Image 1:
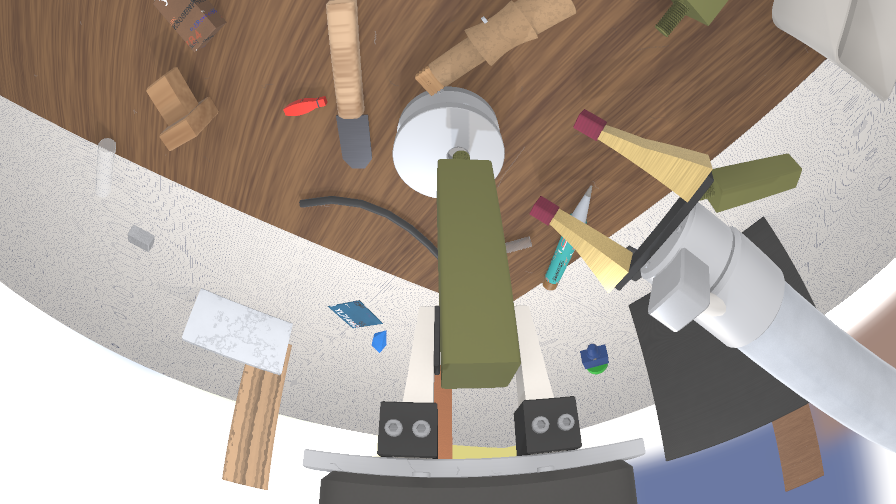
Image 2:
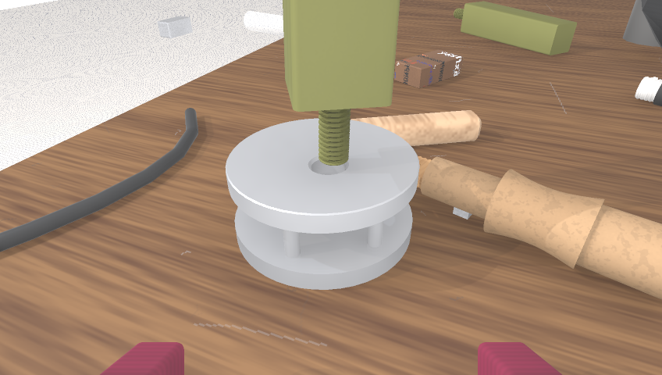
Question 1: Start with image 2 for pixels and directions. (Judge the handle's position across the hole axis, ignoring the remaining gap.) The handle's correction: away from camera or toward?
Away from the camera.
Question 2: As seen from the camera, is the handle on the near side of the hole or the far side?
near
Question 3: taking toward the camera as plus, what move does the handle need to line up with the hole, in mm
-1 mm
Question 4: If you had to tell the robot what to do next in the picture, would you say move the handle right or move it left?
I'd say move it left.
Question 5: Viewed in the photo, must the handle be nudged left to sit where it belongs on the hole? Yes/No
Yes
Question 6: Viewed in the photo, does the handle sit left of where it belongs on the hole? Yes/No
No
